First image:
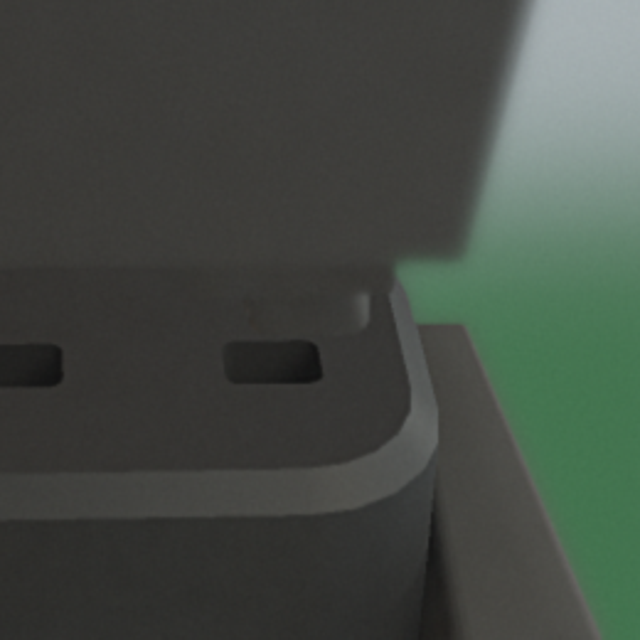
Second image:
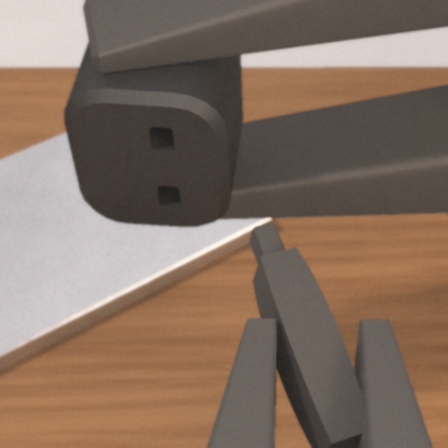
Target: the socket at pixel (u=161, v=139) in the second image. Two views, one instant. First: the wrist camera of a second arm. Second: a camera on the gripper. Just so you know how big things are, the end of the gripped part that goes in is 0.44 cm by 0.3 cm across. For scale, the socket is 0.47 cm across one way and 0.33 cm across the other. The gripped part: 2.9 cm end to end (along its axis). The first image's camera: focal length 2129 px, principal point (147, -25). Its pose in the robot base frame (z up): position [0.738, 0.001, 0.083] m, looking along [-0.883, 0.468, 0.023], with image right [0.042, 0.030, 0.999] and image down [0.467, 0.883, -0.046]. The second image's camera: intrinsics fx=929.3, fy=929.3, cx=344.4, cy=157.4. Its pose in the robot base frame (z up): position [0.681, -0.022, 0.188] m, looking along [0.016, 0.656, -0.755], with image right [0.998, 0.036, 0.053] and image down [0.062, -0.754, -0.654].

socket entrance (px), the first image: (272, 362)
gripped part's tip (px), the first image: (310, 300)
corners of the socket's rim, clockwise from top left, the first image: (220, 341), (317, 339), (325, 383), (225, 384)
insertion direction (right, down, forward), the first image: [-0.02, 0.88, 0.47]
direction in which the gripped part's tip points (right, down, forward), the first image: [0.18, 0.59, 0.79]
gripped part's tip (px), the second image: (261, 232)
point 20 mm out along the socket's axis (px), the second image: (134, 252)
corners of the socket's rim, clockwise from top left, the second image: (148, 126), (172, 128), (175, 151), (151, 149)
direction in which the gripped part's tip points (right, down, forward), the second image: [-0.37, -0.81, 0.45]
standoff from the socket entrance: 15.0 mm
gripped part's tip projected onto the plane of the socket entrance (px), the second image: (271, 149)
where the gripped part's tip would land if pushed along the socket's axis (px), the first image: (291, 597)

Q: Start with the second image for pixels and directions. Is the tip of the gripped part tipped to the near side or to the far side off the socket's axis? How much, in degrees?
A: near side, 9 degrees

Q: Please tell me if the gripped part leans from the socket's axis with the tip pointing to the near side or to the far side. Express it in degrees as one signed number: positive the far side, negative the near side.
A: -9

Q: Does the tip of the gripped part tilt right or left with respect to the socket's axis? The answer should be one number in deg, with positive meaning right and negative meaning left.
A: -26

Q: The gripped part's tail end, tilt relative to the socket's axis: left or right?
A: right

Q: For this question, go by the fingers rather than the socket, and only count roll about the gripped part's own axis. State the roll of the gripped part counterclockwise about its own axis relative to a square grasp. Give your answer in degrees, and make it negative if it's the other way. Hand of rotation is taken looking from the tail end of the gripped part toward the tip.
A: -10

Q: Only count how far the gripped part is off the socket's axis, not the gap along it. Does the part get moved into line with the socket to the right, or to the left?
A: left

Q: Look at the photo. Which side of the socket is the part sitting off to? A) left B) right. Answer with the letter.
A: B

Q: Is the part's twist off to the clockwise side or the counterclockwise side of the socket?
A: clockwise
